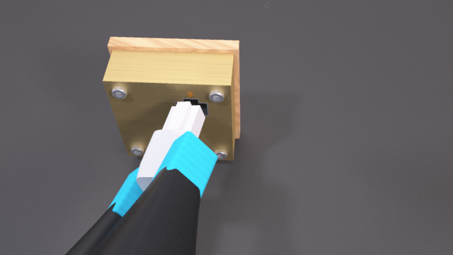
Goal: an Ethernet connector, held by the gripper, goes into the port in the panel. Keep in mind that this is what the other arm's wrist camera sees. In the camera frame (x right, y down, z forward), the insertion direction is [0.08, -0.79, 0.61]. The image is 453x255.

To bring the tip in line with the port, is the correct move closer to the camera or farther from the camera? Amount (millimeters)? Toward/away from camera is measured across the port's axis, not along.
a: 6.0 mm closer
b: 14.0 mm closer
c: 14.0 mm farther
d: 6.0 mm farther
d

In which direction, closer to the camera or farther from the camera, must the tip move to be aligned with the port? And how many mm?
Farther, 6.0 mm

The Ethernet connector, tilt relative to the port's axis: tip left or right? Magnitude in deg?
Right, 9 deg

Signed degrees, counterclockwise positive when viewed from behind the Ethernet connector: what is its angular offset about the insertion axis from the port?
+15

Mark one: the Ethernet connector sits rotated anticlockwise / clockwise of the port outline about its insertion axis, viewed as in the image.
anticlockwise
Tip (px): [188, 111]
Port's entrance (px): [191, 108]
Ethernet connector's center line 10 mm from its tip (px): [181, 131]
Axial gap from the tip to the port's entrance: 6.5 mm
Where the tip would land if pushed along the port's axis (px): [190, 98]
